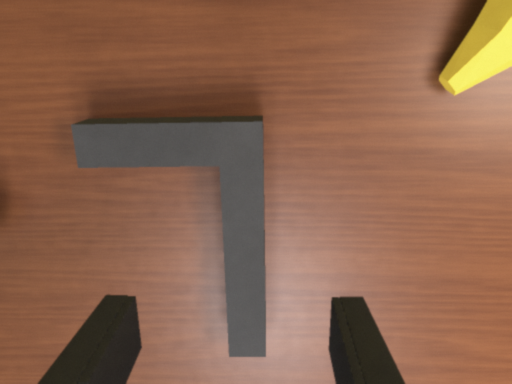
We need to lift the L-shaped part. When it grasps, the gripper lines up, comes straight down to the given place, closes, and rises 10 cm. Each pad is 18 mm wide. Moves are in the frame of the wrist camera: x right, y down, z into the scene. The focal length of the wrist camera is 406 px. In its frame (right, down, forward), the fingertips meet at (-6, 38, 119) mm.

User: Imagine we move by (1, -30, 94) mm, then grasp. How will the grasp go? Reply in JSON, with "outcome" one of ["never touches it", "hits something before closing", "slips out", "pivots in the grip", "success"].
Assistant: {"outcome": "success"}
